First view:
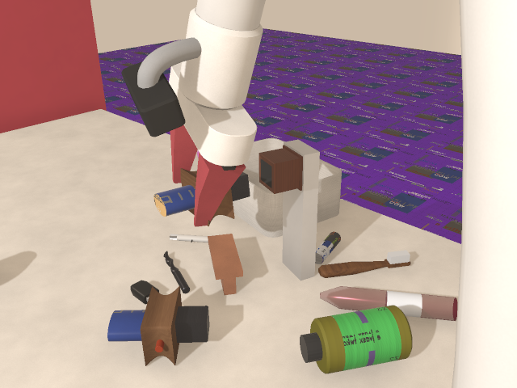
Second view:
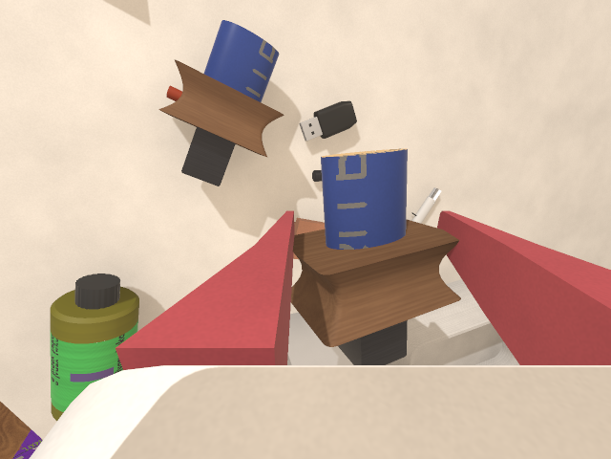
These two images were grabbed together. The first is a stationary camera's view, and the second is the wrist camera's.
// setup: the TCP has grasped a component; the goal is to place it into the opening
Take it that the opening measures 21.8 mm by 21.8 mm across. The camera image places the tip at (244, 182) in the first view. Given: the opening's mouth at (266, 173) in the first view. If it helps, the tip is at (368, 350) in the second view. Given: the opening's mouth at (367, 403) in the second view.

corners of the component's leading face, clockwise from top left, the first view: (237, 169), (247, 174), (250, 195), (240, 189)
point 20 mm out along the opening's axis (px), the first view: (246, 177)
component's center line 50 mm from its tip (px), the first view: (193, 196)
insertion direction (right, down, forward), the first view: [0.89, -0.21, 0.40]
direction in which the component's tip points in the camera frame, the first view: [0.87, -0.25, 0.42]
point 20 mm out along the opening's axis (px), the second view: (368, 364)
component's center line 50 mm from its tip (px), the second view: (366, 237)
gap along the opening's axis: 21.3 mm
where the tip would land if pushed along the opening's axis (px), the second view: (367, 390)
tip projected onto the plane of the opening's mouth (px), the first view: (264, 177)
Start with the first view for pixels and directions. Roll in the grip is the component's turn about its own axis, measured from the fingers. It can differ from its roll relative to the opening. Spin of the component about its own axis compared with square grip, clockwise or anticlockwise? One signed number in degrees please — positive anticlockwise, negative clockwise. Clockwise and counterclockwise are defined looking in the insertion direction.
23
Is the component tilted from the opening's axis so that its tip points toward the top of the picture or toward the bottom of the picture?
up
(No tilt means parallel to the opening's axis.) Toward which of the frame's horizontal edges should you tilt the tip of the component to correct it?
Toward the bottom edge
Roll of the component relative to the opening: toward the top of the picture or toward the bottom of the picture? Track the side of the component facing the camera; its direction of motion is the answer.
up
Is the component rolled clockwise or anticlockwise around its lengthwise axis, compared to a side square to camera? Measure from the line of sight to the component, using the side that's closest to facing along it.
clockwise
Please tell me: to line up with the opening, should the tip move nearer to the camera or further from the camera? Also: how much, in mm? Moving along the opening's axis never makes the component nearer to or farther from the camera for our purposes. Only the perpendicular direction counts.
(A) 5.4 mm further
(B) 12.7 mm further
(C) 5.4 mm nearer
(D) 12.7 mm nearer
C
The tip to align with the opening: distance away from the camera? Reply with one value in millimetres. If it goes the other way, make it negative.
-5.4
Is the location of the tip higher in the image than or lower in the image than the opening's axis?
lower
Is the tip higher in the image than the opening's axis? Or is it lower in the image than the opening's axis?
lower
